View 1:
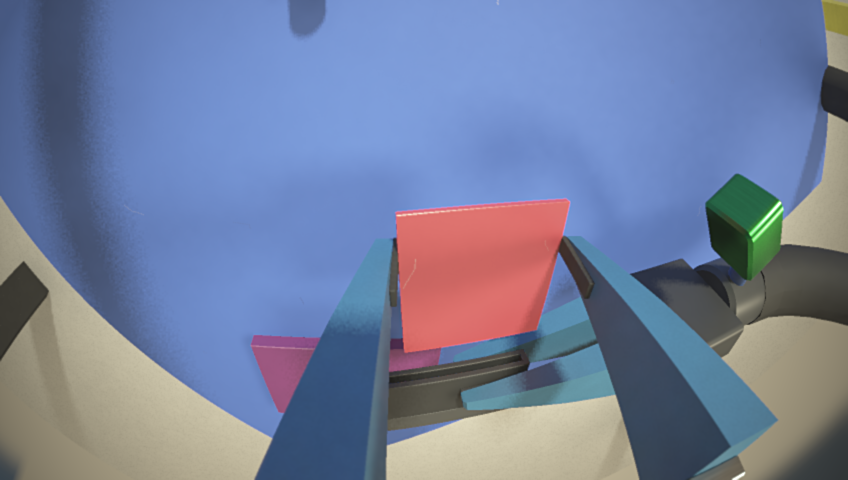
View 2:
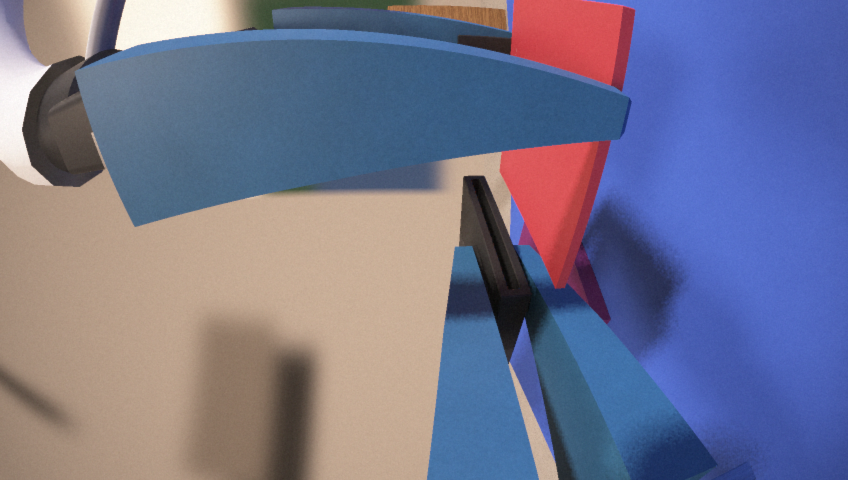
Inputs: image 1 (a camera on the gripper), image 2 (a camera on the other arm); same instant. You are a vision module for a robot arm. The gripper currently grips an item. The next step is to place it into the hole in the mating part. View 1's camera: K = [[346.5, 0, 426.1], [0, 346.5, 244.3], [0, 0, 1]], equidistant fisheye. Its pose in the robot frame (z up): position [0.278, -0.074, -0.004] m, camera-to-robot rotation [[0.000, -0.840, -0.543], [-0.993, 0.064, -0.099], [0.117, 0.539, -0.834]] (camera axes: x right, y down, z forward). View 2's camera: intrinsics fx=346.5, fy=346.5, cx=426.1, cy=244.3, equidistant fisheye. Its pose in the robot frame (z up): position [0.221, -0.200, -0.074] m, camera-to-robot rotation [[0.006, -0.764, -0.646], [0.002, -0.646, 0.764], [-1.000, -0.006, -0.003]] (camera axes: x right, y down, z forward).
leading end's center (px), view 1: (473,340)
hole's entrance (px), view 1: (456,369)
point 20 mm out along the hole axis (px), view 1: (459,342)
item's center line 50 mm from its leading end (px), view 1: (484,251)
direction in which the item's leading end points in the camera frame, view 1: [0.00, 0.83, 0.55]
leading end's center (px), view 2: (526,217)
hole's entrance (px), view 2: (491,222)
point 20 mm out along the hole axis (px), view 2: (497,174)
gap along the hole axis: 9 mm
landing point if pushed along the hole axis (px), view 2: (522,238)
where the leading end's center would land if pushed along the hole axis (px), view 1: (471,351)
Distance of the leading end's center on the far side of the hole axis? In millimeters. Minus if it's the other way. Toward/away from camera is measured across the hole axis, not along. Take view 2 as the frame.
-6
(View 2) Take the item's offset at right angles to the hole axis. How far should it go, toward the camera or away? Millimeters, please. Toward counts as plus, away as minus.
-6 mm
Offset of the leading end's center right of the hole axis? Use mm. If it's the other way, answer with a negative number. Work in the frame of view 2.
12
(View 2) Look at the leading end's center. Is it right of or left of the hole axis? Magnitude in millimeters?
right, 12 mm
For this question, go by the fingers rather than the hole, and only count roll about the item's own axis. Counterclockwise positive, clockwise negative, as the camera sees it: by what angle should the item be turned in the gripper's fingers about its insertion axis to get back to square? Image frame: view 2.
-9°
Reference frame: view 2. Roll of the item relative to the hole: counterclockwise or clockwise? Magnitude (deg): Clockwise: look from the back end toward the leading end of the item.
0°
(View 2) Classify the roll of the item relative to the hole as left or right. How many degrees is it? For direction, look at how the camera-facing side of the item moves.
0°
